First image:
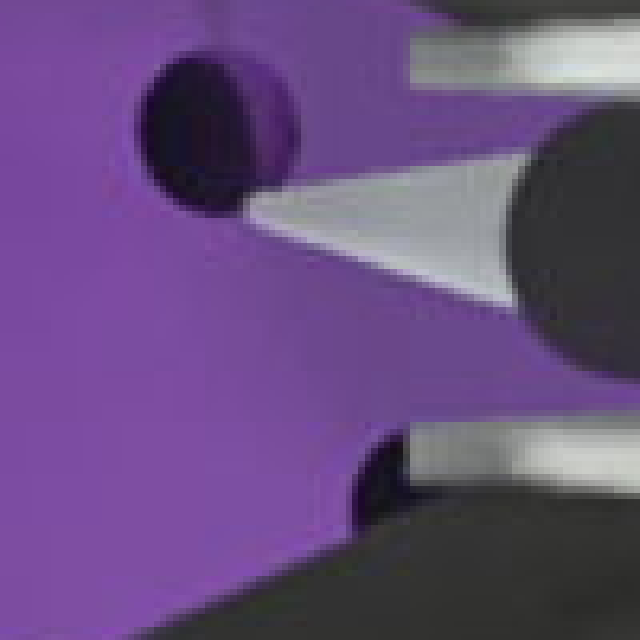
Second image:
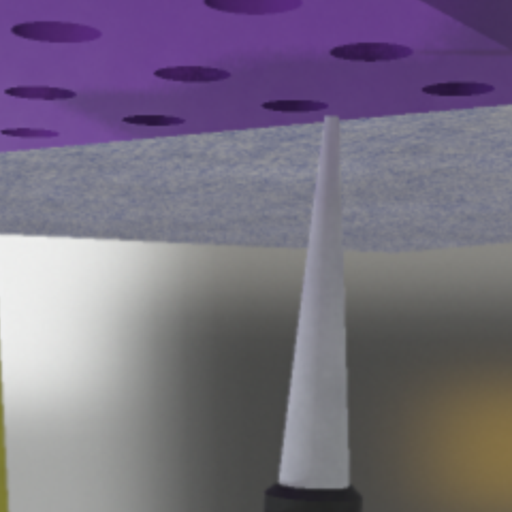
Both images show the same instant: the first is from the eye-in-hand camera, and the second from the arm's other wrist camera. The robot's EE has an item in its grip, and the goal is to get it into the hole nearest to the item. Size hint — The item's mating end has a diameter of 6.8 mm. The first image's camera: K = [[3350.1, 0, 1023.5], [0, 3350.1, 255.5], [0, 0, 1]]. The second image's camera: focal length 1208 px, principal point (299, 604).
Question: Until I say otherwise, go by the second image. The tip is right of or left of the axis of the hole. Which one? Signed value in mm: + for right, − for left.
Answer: -3.4
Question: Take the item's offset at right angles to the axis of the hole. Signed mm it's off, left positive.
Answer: 3.4 mm
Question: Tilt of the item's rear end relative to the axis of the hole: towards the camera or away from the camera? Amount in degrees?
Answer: 0°
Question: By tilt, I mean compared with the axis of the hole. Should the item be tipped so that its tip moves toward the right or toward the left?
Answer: Its tip should move toward the left.
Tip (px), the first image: (261, 209)
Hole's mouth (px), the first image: (219, 132)
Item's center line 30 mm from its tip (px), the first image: (577, 235)
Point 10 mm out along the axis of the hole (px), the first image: (305, 124)
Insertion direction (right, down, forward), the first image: [-0.56, 0.00, 0.83]
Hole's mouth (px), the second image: (371, 52)
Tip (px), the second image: (332, 117)
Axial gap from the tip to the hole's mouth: 5.5 mm
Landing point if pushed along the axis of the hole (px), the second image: (332, 51)
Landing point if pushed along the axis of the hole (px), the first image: (215, 210)
